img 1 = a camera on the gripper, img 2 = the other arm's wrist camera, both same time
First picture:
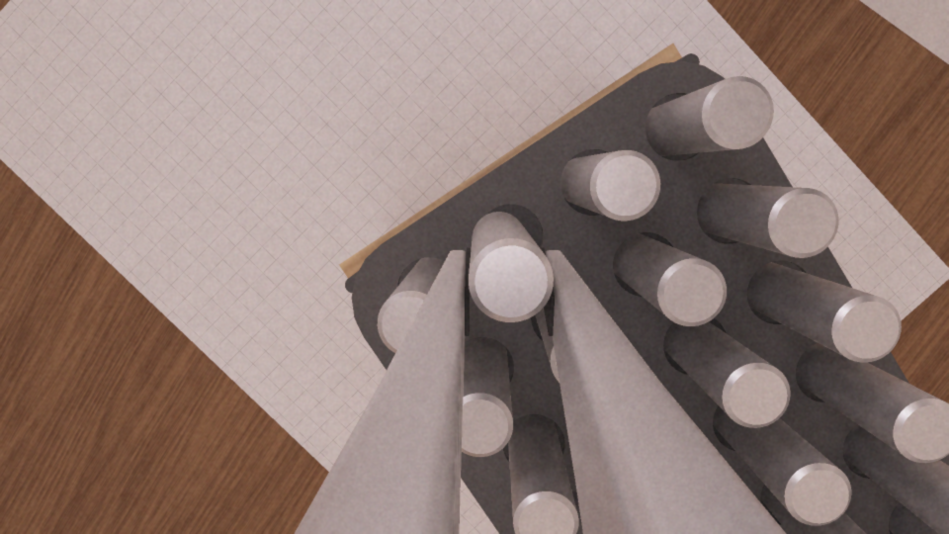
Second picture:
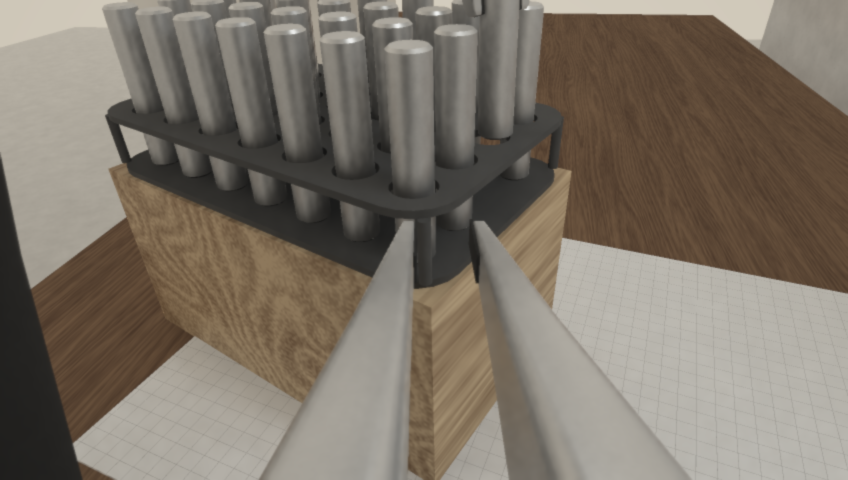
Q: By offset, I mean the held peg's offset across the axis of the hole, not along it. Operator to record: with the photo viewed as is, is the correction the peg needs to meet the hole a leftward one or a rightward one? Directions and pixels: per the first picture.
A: Rightward
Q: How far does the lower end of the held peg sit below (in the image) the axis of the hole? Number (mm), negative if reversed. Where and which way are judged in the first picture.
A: +0.4
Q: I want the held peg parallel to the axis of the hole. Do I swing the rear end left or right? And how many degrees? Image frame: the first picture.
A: left, 1°
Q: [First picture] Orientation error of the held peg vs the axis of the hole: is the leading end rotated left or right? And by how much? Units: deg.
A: left, 1°
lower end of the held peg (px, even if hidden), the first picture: (498, 238)
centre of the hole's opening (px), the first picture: (510, 236)
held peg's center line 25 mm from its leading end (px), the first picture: (501, 247)
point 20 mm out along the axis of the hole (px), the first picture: (512, 243)
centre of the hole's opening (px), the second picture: (488, 136)
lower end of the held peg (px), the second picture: (495, 134)
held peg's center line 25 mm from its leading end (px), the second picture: (497, 77)
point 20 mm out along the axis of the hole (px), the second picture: (490, 91)
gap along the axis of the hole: 0.3 mm
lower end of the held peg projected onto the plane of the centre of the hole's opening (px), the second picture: (495, 135)
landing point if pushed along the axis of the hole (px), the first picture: (498, 237)
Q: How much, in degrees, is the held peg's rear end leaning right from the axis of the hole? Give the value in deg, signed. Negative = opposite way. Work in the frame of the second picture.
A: -1
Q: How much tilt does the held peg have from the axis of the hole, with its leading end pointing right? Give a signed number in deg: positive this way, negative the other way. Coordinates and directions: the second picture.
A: +1
